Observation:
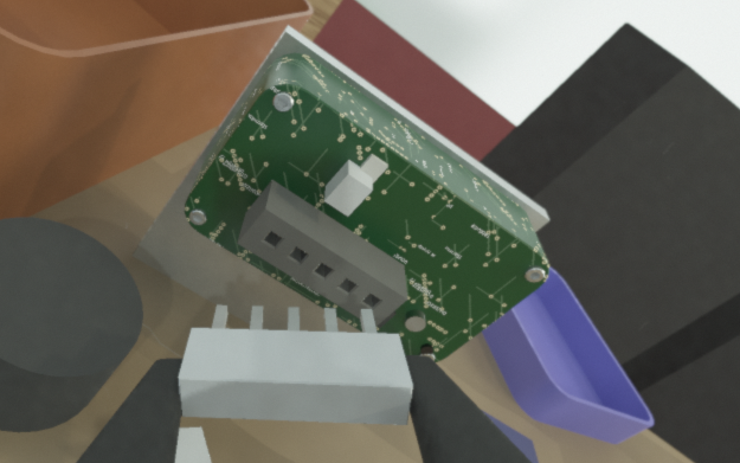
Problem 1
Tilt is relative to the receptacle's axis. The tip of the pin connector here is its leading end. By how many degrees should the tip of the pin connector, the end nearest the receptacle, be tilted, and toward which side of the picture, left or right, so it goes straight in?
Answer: 4° to the right
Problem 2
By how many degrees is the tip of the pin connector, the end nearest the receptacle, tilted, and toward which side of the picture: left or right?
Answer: 4° to the left
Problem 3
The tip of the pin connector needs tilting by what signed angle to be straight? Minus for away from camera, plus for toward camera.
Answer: +10°
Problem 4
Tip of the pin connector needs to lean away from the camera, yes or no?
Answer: No
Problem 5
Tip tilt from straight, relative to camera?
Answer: 10° away from the camera.
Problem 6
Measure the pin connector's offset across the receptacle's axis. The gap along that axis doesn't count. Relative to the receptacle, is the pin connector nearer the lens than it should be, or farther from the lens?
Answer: Nearer
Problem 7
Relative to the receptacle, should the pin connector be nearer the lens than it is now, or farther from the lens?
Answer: Farther
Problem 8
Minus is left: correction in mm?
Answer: 6.0 mm
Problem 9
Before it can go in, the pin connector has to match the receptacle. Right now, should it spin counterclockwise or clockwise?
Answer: clockwise
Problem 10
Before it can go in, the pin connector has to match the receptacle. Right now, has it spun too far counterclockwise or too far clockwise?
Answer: counterclockwise
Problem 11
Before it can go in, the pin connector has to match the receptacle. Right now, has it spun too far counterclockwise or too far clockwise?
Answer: counterclockwise
